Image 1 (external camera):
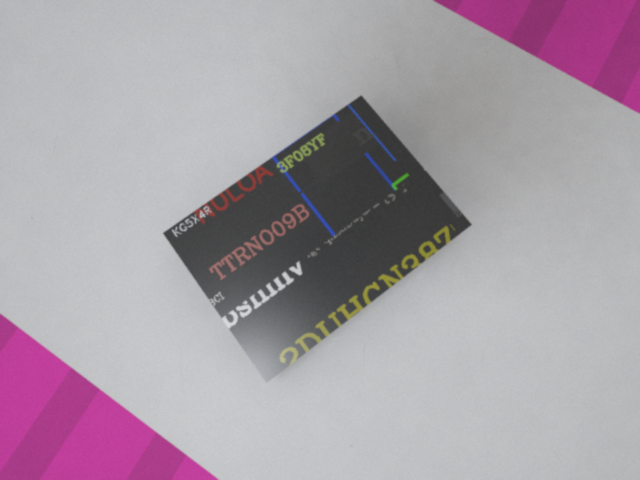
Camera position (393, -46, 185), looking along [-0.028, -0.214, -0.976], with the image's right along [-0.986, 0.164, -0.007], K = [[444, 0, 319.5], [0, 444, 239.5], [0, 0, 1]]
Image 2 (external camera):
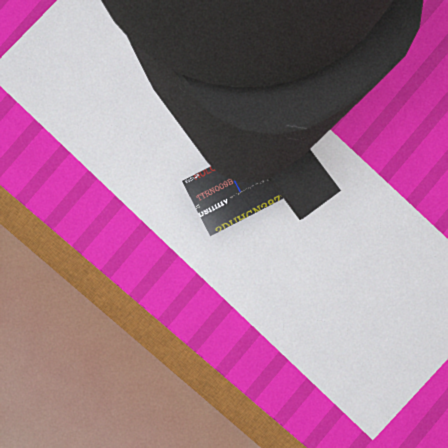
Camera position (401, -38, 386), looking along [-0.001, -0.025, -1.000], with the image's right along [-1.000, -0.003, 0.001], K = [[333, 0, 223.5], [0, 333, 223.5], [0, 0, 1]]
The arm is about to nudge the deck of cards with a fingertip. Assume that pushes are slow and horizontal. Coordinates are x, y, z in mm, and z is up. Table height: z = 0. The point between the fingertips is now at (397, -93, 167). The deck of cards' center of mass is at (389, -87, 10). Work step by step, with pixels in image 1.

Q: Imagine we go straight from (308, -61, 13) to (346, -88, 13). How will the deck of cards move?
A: Center of mass: (317, 234)
Path: (533, 262) to (422, 211)
Looking along the push, its line passes 26 mm right of the center of mass.
Pushing on the right turns it counterclockwise.
Answer: It slides, and turns counterclockwise by about 20° (seen from above).
